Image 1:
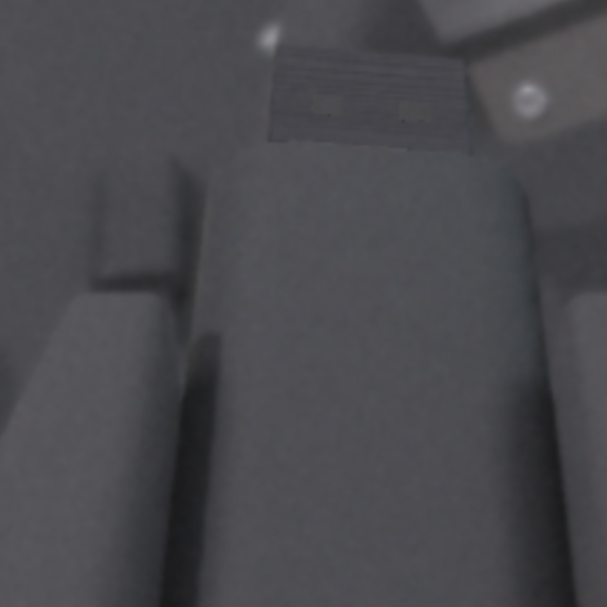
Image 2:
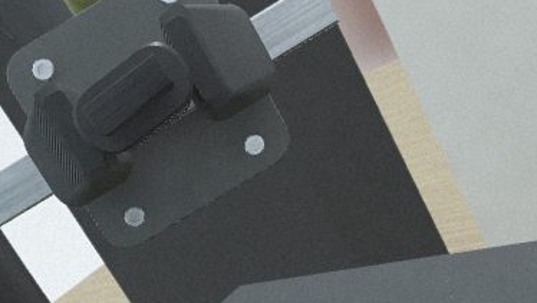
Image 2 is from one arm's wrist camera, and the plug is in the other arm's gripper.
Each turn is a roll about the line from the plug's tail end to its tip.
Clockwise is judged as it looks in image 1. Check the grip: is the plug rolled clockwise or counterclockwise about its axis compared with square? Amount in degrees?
clockwise, 6 degrees
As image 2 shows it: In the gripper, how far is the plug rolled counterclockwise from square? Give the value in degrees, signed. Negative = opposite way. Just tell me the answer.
+6
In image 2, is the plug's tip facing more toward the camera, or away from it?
toward
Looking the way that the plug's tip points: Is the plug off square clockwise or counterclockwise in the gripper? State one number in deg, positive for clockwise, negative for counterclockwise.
+6
